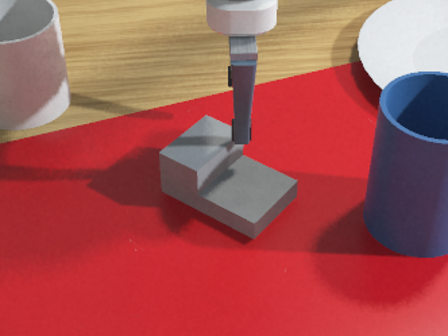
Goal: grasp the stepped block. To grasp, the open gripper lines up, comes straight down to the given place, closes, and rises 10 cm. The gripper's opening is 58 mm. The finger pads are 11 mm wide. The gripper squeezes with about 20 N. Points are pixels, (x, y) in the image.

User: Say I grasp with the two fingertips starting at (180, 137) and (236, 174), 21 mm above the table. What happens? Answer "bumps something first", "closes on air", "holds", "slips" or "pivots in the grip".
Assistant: holds
